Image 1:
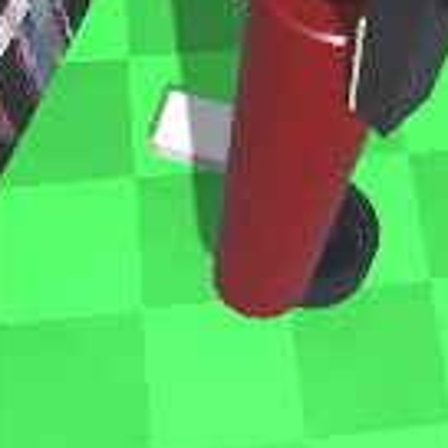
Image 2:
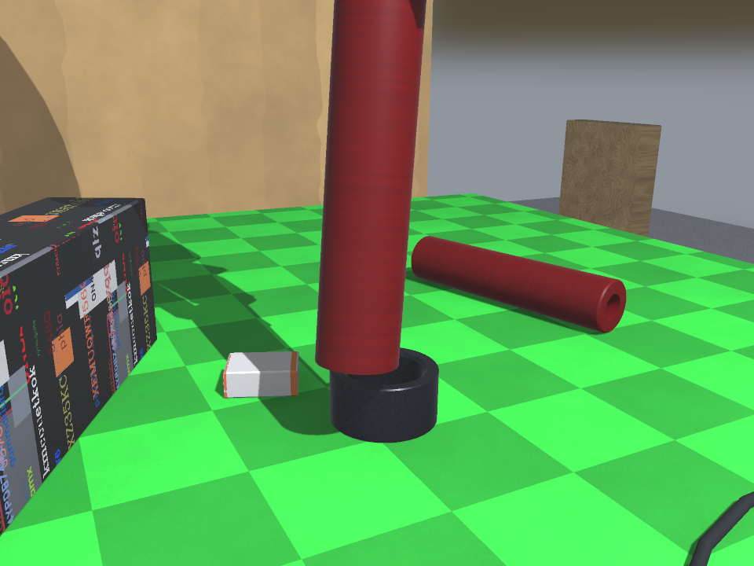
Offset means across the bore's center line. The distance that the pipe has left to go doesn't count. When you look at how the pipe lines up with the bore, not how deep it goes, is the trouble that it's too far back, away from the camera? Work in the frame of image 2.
No
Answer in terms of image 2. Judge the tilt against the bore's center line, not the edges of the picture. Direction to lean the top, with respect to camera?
Toward the camera.
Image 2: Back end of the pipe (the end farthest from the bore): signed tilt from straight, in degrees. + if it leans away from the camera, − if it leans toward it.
6°
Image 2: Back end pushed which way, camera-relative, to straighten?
Toward the camera.
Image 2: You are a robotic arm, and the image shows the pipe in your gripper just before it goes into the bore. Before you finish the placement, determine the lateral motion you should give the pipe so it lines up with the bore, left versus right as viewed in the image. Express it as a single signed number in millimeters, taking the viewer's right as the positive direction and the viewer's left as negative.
+8.9 mm
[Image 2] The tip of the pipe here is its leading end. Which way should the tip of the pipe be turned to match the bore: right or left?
Right
